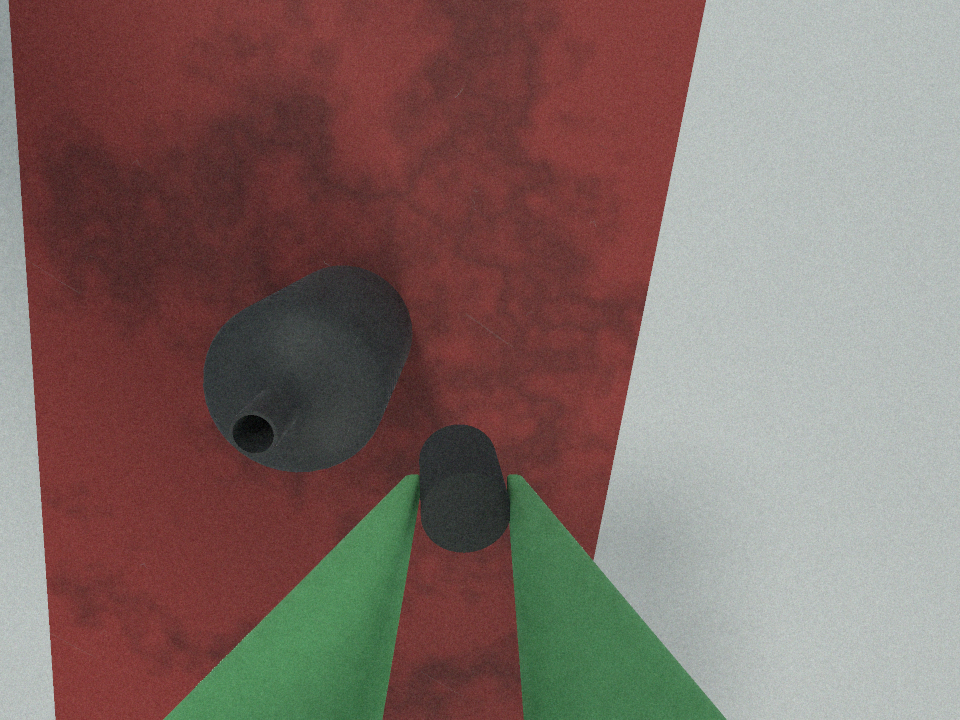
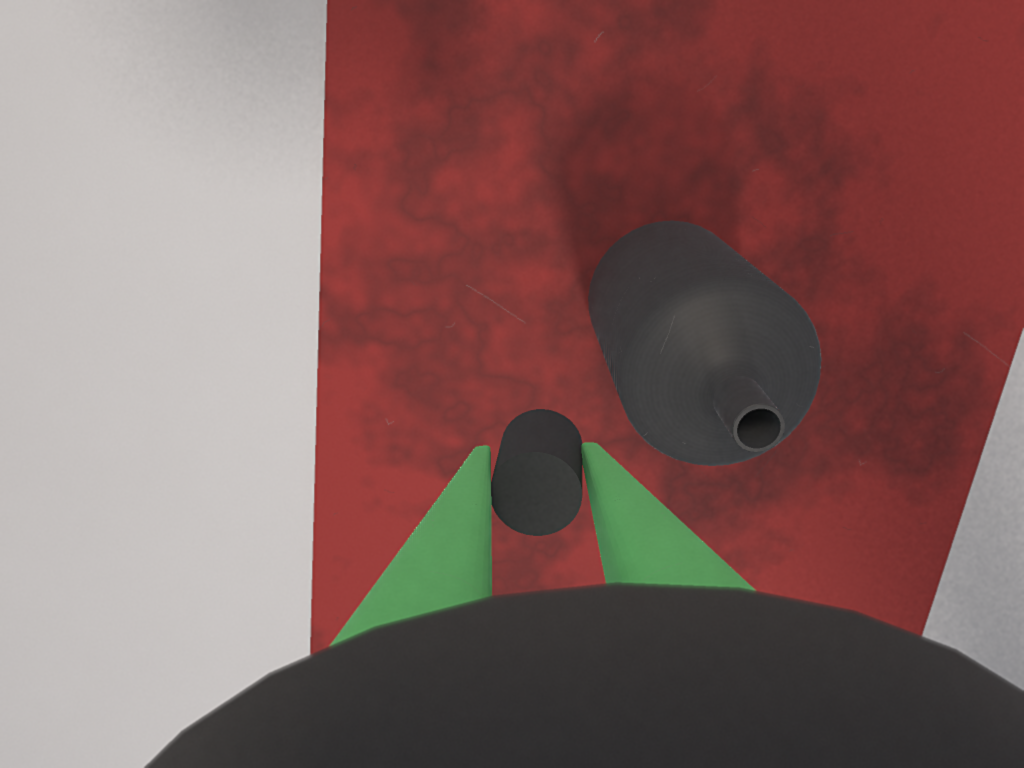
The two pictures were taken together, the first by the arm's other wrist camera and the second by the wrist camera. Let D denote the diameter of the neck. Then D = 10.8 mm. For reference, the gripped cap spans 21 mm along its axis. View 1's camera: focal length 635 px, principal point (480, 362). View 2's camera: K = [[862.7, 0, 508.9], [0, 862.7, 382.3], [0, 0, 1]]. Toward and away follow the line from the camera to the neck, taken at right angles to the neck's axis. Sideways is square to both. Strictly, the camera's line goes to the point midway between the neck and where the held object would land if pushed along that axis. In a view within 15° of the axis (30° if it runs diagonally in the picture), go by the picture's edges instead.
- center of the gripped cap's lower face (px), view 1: (457, 459)
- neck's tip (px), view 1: (253, 434)
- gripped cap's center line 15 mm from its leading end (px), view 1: (463, 497)
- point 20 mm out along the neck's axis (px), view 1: (215, 475)
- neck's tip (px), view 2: (758, 428)
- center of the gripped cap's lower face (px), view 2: (541, 446)
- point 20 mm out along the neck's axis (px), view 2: (791, 473)
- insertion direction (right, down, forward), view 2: [-0.02, -0.36, 0.93]
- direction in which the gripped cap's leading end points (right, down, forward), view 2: [0.08, -0.32, 0.94]
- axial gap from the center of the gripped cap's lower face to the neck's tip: 9 mm
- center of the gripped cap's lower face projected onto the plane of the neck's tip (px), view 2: (539, 427)
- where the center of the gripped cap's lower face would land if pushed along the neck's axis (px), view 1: (459, 441)
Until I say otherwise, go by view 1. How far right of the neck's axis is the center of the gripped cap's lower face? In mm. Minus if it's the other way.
+40
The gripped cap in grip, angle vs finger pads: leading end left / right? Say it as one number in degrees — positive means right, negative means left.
-6.0
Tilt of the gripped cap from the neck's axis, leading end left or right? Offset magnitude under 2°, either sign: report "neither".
left
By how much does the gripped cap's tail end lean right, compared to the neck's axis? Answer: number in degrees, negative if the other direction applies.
+6.4
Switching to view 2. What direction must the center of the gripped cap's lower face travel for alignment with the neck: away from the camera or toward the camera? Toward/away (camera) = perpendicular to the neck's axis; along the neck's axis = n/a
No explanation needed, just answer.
away
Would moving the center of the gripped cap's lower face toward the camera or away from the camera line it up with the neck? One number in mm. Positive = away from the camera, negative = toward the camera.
+19
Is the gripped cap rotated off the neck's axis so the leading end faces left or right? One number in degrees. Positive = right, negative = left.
+4.7
